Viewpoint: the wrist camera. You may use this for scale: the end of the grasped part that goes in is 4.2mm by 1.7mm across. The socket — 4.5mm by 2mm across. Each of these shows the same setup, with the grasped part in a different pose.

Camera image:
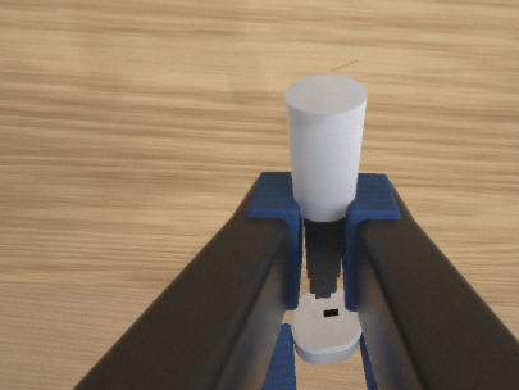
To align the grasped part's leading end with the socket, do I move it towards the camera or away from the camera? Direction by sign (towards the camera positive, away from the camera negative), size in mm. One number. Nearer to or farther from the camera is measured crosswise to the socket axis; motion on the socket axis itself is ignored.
+1.4

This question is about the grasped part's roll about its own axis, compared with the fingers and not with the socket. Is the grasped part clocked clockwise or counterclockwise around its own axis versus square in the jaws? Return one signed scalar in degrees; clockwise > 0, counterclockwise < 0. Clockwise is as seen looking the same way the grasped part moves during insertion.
-2

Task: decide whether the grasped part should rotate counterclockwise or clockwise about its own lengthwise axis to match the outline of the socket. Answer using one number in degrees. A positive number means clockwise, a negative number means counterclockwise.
-6
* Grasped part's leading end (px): (322, 295)
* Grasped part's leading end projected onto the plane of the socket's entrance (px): (322, 307)

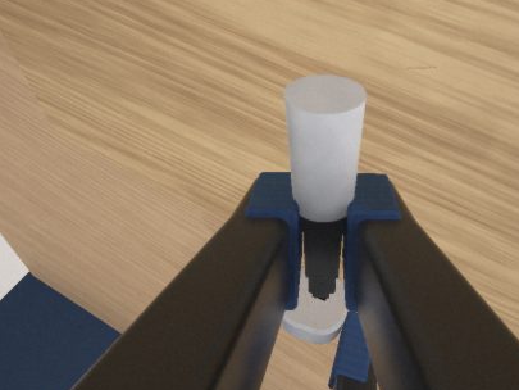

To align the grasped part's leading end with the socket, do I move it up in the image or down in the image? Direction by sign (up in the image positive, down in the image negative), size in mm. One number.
+2.2

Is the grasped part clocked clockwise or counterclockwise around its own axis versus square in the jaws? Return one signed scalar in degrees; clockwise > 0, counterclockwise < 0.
0

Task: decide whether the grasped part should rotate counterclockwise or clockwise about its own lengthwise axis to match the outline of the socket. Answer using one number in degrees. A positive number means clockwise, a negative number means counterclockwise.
+16
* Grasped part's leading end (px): (321, 295)
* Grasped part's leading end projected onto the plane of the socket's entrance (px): (320, 303)

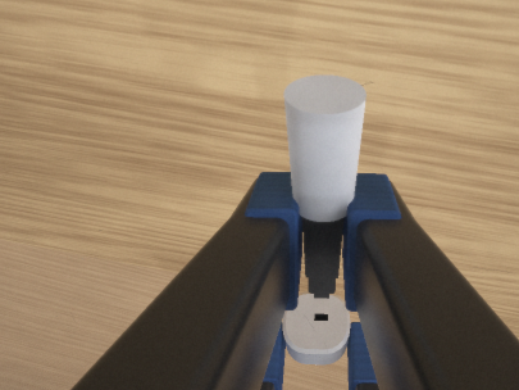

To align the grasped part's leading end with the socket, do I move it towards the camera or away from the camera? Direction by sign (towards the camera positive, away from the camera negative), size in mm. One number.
0.0

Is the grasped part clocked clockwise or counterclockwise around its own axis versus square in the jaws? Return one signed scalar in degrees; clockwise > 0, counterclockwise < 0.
0

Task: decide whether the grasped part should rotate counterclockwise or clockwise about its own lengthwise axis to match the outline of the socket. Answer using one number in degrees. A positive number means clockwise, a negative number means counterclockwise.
0
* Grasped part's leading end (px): (321, 295)
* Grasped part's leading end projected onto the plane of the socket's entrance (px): (321, 317)

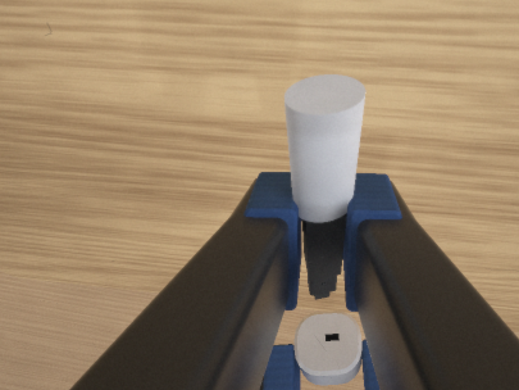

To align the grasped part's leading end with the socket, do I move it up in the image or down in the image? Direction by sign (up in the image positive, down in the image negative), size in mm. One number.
-4.6

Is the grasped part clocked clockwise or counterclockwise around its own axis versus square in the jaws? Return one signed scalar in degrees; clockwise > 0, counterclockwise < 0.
-12

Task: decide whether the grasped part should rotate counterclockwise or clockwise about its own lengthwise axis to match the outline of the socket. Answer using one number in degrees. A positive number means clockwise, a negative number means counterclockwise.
+9
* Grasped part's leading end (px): (321, 295)
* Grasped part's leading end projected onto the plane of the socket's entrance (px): (326, 321)

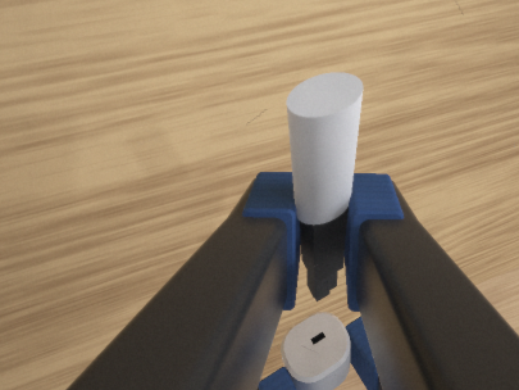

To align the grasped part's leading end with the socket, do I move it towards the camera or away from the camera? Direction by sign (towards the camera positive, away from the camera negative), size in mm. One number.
+1.0

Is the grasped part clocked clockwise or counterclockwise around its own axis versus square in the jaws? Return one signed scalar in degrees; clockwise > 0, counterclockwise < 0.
-30

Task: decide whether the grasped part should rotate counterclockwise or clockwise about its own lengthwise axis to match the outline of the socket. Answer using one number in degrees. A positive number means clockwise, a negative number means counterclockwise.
-1
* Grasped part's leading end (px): (321, 295)
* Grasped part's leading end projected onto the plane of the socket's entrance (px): (324, 334)

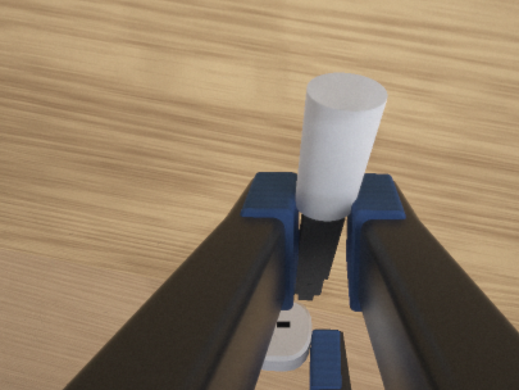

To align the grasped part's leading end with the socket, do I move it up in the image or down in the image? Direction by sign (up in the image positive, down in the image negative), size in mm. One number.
-0.1

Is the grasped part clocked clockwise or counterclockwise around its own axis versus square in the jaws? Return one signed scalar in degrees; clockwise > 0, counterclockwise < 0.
0

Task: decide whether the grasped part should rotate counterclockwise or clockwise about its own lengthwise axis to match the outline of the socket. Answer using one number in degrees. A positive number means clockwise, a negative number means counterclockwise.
0
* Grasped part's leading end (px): (305, 297)
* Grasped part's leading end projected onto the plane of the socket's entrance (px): (303, 324)

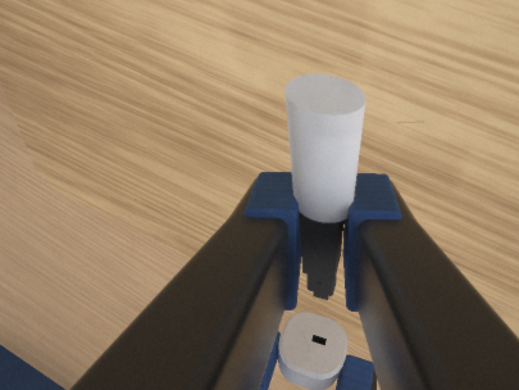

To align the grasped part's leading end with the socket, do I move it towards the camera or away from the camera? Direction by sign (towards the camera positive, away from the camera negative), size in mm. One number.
+3.9

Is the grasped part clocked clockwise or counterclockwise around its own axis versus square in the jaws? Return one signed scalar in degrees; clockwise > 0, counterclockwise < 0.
+14

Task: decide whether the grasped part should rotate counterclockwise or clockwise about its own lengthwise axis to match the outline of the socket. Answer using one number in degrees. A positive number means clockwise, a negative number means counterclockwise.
+1
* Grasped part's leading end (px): (321, 295)
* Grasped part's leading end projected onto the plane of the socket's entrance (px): (315, 325)

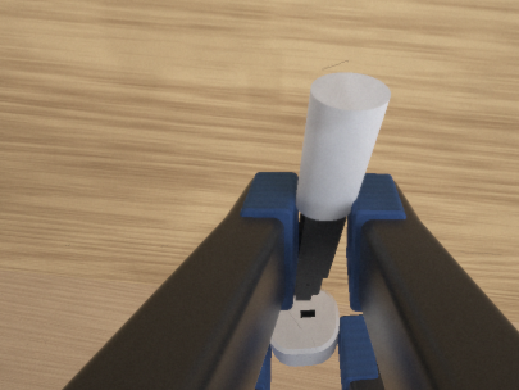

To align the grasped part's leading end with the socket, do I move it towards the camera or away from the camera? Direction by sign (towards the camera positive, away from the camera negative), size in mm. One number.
+1.5

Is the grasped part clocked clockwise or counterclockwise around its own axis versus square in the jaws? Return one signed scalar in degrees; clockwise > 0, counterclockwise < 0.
-4

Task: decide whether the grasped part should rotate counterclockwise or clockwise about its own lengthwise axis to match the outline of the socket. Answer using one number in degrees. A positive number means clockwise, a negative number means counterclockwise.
0
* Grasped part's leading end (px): (302, 297)
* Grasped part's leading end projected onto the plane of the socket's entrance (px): (303, 309)
